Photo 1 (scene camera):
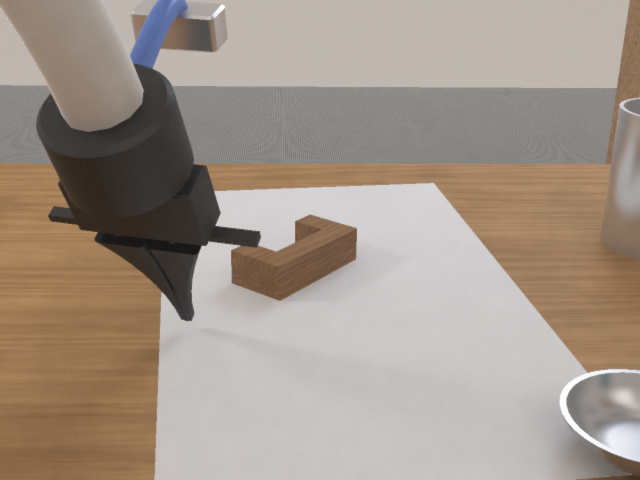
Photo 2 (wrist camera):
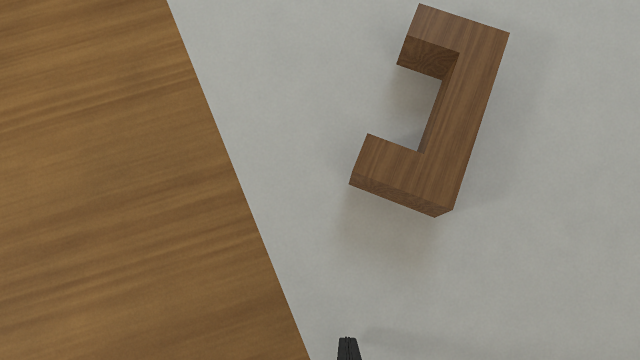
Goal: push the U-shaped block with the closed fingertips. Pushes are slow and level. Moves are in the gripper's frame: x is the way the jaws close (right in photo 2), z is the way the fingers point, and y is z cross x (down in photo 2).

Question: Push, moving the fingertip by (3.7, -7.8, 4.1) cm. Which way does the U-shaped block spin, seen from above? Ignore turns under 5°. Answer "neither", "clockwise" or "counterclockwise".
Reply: neither

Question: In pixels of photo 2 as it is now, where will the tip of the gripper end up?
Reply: (420, 151)

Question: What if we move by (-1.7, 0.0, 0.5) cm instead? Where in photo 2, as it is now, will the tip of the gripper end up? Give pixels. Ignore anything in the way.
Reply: (309, 334)

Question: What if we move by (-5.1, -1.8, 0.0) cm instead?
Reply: (229, 304)
